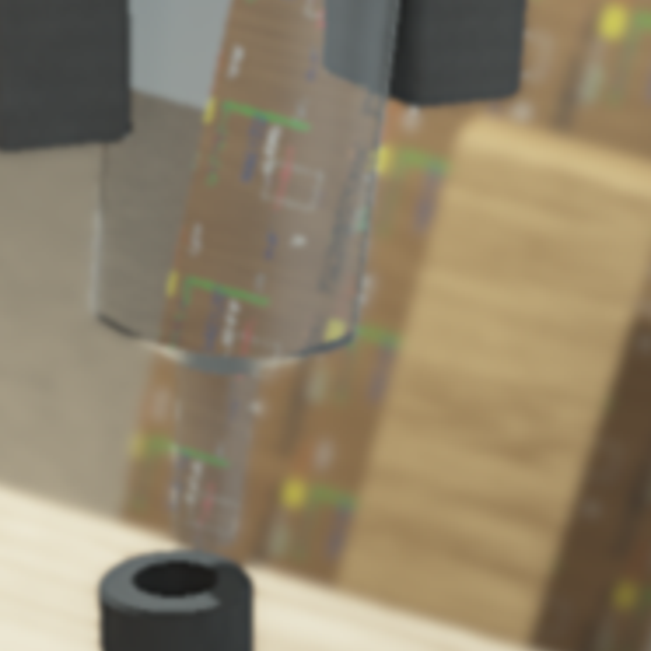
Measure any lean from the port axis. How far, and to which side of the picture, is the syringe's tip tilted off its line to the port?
6° to the left
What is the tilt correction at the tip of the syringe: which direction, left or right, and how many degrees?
Right, 6°
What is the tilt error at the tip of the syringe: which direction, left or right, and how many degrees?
Left, 6°
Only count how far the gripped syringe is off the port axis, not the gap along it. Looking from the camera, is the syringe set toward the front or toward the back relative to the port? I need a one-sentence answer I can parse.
It is set toward the back.
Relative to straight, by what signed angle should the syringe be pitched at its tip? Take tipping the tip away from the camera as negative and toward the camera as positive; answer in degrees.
-3°
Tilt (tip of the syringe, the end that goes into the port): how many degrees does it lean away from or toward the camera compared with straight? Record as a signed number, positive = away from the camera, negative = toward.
-3°
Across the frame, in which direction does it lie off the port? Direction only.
right
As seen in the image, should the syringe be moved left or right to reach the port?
Left
